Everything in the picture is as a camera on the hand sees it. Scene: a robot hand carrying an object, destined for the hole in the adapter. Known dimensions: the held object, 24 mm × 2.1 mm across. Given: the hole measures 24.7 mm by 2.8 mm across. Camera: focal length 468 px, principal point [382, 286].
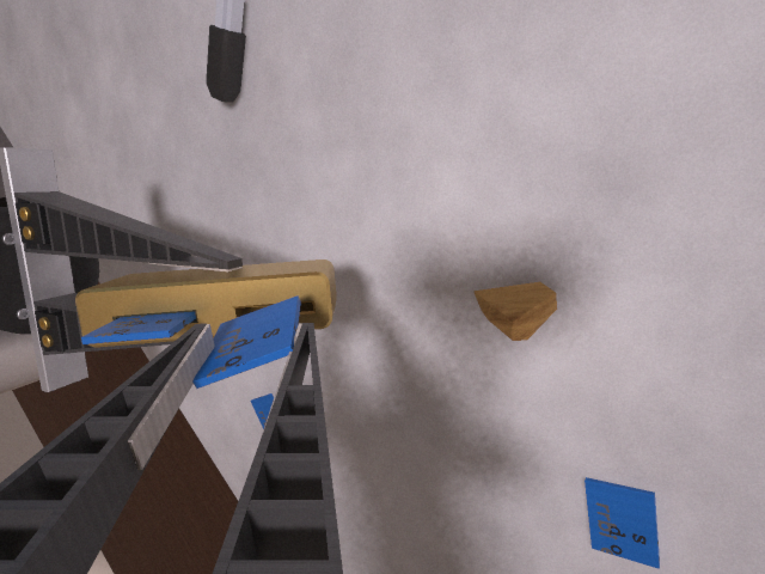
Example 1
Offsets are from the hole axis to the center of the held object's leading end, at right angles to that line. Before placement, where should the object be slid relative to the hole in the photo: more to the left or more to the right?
It should be slid more to the right.

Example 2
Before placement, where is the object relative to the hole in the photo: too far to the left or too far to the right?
It's too far to the left.

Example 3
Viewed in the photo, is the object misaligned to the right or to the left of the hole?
Left

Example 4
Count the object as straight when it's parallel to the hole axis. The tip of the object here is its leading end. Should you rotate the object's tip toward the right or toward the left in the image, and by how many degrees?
Toward the right, 4°

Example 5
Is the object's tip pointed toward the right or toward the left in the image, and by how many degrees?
Toward the left, 4°

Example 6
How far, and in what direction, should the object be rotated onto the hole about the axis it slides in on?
16 degrees clockwise

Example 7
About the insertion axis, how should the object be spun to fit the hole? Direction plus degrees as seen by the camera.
CW 16°

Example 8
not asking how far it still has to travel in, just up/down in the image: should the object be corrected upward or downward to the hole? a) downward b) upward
a

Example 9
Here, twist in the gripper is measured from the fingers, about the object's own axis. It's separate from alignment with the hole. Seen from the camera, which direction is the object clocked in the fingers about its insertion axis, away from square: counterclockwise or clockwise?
counterclockwise

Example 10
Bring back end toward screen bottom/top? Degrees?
Toward screen top, 9°

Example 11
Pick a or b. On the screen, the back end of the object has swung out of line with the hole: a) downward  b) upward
a

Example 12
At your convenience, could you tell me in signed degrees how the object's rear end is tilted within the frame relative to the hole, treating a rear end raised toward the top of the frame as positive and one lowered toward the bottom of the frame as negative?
-9°
